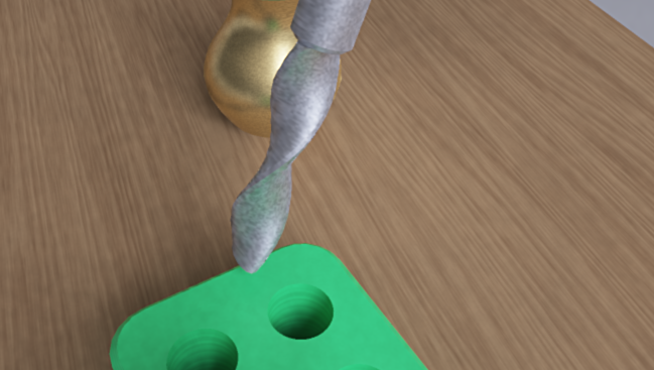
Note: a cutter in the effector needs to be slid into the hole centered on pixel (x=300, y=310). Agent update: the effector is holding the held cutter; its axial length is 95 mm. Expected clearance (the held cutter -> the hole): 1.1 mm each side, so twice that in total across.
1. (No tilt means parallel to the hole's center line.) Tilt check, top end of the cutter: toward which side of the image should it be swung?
Left
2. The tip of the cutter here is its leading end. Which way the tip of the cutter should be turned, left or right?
It should be turned to the right.
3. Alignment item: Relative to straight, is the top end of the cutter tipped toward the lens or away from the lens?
The top end is tipped 14° away from the lens.
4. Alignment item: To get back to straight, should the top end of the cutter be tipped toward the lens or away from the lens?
The top end should be tipped 14° toward the lens.
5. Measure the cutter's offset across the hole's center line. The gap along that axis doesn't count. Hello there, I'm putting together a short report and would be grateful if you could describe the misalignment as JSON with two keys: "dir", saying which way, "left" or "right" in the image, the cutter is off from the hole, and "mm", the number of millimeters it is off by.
{"dir": "left", "mm": 12.4}
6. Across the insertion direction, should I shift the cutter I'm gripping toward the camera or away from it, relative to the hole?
I should shift it toward the camera.
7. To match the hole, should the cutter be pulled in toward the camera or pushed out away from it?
Pulled in
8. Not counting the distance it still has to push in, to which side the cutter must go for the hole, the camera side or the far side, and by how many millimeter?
To the camera side, 12.2 mm.
